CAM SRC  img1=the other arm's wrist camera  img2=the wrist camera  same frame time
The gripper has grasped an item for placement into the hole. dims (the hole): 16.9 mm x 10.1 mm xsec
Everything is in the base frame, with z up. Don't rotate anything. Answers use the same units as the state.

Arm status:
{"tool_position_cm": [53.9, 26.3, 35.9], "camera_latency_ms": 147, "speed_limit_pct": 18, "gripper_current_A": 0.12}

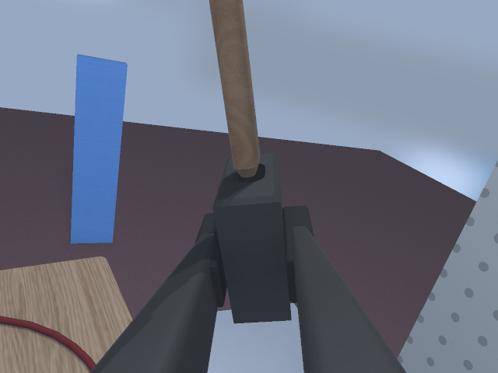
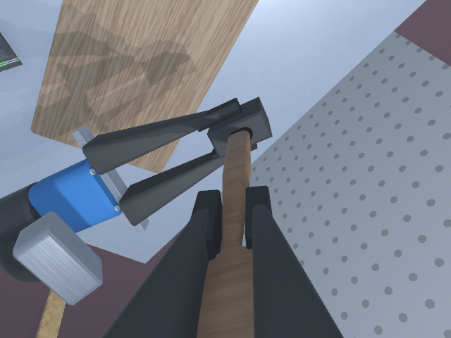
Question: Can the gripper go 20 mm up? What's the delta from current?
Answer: [0.0, 0.0, 2.0]
